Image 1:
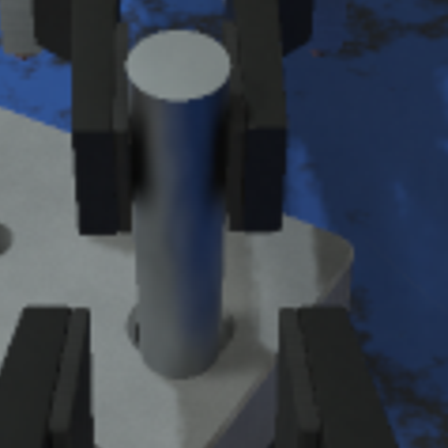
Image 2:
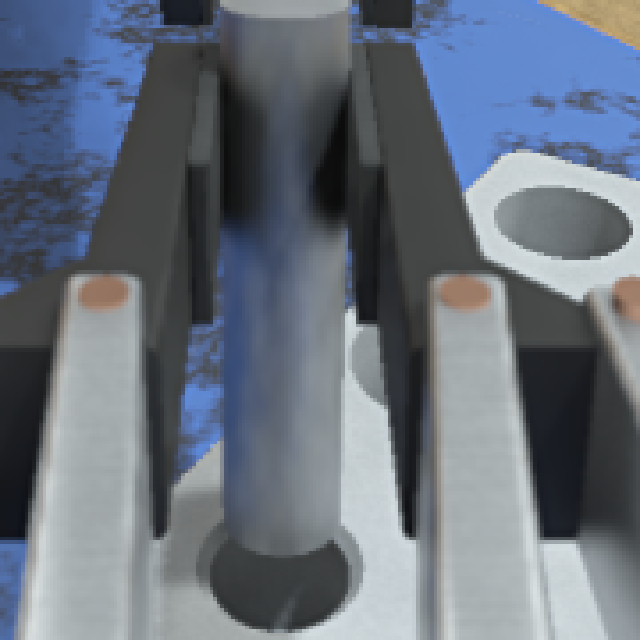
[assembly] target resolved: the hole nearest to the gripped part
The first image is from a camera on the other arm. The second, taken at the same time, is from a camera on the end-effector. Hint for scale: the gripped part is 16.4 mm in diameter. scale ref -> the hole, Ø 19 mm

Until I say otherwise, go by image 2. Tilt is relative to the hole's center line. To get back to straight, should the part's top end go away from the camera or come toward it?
Toward
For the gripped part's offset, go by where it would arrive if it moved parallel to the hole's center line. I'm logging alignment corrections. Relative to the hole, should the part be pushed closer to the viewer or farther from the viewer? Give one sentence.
It should be pushed closer to the viewer.
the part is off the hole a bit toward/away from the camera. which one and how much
away, 7.2 mm
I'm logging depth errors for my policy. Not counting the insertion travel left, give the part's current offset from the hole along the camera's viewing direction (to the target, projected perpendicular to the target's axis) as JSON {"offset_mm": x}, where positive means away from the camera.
{"offset_mm": 7.2}
